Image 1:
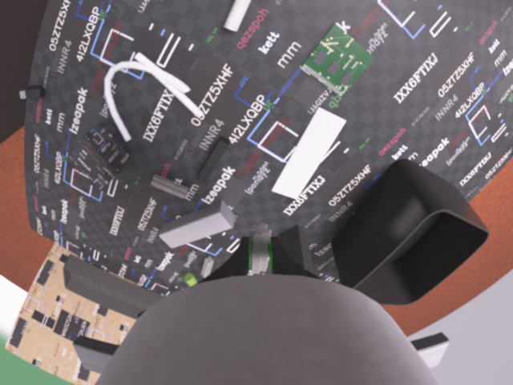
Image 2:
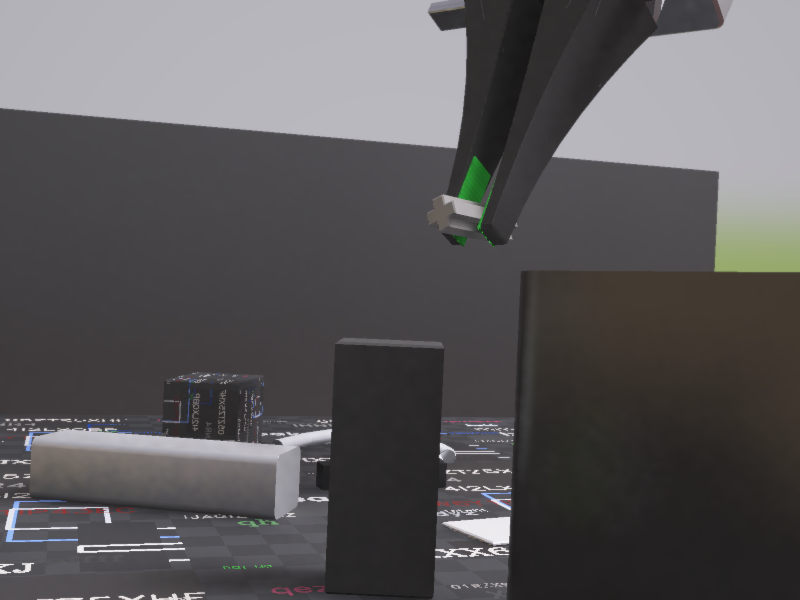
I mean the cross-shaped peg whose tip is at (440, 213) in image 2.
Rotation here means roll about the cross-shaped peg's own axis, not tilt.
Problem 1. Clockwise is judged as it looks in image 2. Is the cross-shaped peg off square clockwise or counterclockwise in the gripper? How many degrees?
Counterclockwise, 21 degrees

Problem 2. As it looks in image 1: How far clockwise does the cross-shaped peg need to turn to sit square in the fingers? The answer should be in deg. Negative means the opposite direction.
-21

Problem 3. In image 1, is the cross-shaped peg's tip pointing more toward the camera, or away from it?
Away

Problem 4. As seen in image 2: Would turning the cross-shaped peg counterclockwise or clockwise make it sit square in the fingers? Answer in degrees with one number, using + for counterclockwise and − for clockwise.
-21
